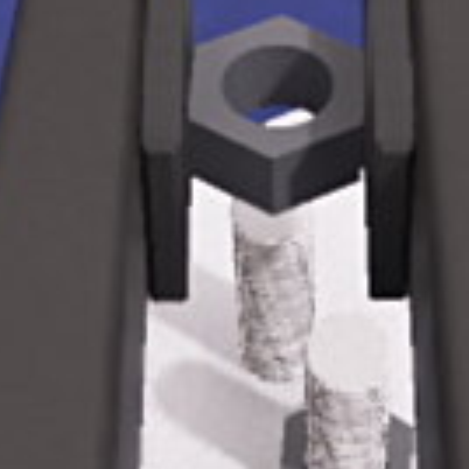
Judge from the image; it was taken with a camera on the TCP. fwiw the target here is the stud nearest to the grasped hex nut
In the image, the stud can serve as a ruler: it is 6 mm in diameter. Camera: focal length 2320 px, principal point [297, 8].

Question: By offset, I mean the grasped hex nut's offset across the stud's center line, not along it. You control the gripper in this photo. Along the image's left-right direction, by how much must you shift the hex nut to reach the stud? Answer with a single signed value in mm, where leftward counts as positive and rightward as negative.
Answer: -4.2 mm
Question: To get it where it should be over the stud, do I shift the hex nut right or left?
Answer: right
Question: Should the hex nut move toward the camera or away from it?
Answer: away
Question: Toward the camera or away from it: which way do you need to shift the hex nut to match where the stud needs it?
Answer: Away
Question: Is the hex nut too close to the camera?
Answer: Yes.
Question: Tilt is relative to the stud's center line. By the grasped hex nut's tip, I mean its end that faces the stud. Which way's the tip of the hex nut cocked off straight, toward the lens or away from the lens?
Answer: Toward
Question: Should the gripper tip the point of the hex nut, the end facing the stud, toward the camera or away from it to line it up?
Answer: Away from it
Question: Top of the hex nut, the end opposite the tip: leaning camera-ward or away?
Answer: Away
